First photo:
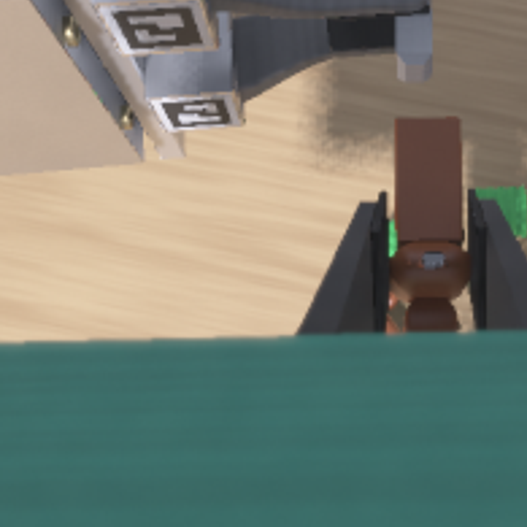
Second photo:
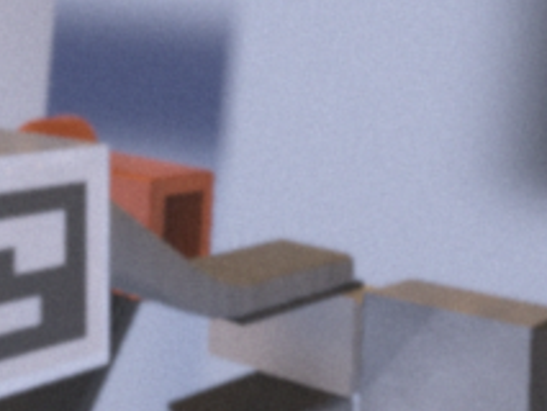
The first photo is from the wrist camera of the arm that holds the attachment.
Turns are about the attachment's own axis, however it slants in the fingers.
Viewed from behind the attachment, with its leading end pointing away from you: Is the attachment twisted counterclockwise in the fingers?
no
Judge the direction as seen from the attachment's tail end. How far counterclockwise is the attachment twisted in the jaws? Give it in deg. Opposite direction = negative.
-3
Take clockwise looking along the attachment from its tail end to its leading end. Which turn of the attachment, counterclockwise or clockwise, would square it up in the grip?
counterclockwise
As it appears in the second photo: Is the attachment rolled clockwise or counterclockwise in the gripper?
counterclockwise
